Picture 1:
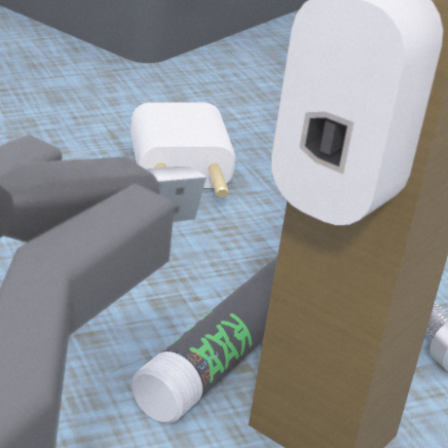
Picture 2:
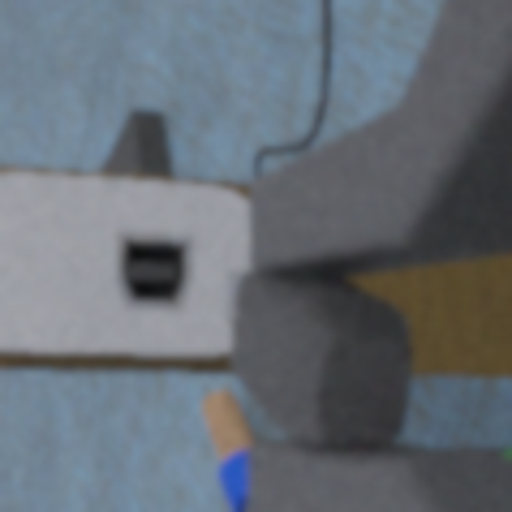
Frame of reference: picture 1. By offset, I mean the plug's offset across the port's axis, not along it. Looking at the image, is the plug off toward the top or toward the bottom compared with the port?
It's off toward the top of the image.

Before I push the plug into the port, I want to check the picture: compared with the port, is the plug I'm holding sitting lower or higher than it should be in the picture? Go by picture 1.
higher

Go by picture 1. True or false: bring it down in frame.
True

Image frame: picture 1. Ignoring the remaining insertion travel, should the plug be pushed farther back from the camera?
No.

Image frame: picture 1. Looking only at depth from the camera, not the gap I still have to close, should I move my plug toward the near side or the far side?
Toward the near side.

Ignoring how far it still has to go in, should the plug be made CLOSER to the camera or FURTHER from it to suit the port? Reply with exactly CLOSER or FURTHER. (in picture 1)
CLOSER

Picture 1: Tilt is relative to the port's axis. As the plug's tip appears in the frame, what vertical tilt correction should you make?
Tip tilted up

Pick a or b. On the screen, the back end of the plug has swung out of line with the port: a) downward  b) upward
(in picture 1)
b
